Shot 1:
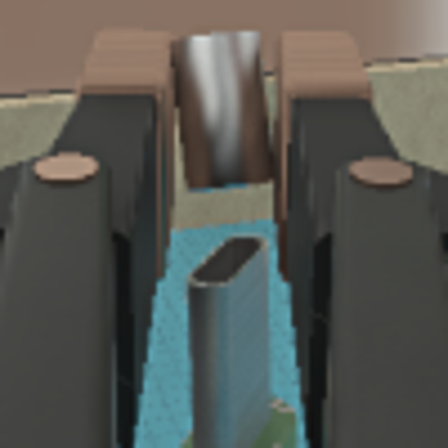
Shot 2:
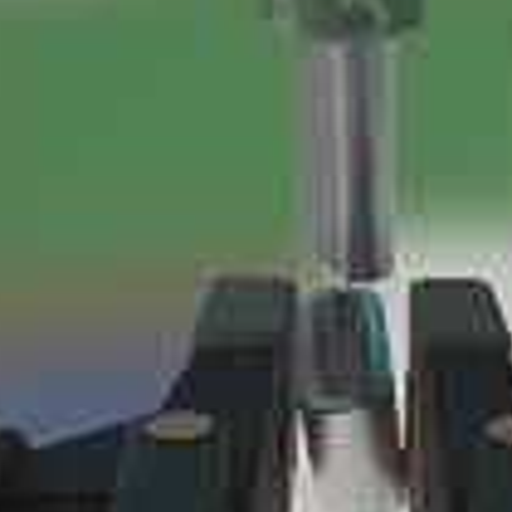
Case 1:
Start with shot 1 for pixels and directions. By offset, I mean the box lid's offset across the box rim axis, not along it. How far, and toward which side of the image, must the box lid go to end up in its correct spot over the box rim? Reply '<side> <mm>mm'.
left 0.9mm
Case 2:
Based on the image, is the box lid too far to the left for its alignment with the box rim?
No
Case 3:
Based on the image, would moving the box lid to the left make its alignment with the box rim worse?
No
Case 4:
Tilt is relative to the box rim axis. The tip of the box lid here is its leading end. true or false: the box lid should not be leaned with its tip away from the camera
false
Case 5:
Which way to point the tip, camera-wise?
Away from the camera.
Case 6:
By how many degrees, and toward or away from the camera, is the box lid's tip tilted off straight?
14 degrees, toward the camera.
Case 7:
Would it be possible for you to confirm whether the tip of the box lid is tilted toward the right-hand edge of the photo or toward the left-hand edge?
It is tilted toward the right-hand edge.
